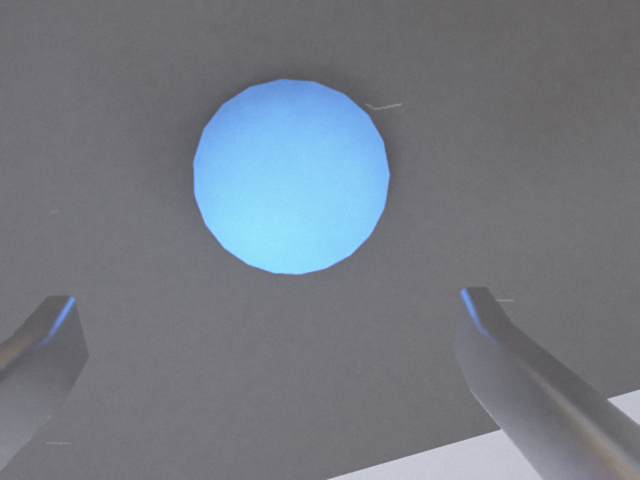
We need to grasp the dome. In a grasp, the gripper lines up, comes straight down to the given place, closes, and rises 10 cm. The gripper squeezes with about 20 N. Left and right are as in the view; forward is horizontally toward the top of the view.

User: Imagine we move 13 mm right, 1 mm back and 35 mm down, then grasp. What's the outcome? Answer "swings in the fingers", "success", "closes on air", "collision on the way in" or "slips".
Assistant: slips
